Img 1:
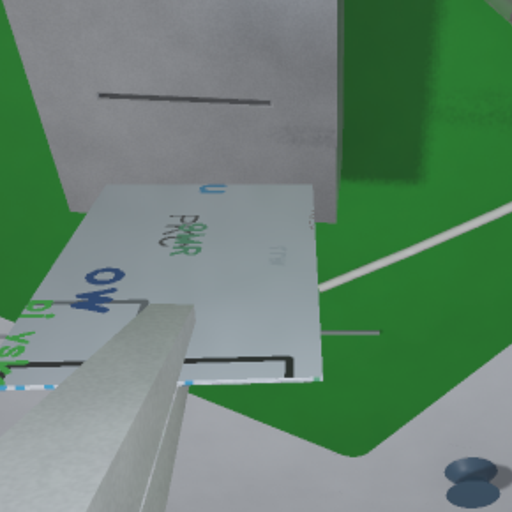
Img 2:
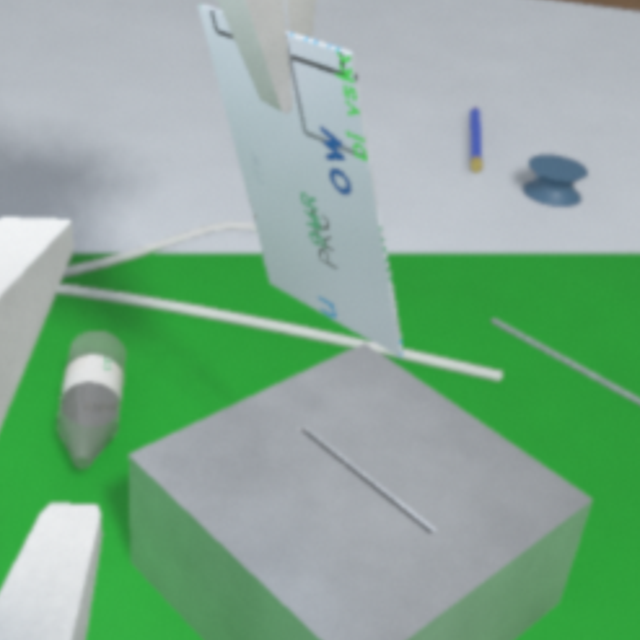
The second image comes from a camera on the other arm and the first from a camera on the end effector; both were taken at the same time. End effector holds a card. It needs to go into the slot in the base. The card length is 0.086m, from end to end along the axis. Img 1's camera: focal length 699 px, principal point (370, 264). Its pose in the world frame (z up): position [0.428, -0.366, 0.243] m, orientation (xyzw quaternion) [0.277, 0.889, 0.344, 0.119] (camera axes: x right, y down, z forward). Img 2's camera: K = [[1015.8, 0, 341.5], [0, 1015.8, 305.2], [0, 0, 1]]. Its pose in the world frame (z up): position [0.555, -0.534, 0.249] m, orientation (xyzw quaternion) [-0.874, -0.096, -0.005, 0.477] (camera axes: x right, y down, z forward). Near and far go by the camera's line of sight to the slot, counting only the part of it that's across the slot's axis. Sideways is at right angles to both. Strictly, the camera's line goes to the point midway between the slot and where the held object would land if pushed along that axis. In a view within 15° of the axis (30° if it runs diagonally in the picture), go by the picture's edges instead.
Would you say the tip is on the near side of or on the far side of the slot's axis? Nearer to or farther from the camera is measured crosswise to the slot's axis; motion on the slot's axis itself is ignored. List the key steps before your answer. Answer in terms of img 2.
Img 2: tip at (333, 317), slot at (363, 476)
Img 1: tip at (211, 185), slot at (184, 100)
Let g be the gap along the axis, d the offset away from img 2's camera, and s the offset to the right in img 2
s ≈ -14.6 mm
In img 2 it looks 41.6 mm out along the axis: 0.74 g + 0.67 d + 0.02 s = 41.6
In img 1 it looks 14.7 mm across the axis (right is positive): 0.93 d - 0.36 s = 14.7
Solving: g = 47.4 mm, d = 10.2 mm
Answer: Far side
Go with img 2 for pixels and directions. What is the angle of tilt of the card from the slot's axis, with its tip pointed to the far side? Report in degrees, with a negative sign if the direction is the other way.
7
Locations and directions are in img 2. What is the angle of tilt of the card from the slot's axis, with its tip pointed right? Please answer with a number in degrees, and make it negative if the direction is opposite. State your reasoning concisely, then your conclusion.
Tip at (333, 317)
50 mm back along its center line: (299, 163)
If it were straight, that would be at (352, 152)
The difference has a component of 49.8 px left
At about 4.03 px/mm, that's 49.8 / 4.03 = 12.4 mm
Its rear end leans asin(12.4 / 50) = 14° that way, so its tip points right
Answer: 14
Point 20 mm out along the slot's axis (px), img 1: (170, 134)
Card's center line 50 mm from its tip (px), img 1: (184, 275)
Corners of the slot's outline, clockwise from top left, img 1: (99, 94), (268, 101), (268, 106), (100, 98)
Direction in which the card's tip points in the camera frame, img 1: [-0.09, -0.47, 0.88]
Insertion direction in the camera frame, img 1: [0.02, -0.68, 0.74]
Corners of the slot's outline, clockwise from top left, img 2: (301, 430), (305, 427), (432, 528), (428, 531)
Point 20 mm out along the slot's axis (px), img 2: (371, 424)
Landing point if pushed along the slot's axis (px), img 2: (318, 447)
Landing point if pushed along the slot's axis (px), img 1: (239, 96)
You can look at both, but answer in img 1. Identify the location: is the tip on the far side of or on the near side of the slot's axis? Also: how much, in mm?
Near side, 9.1 mm
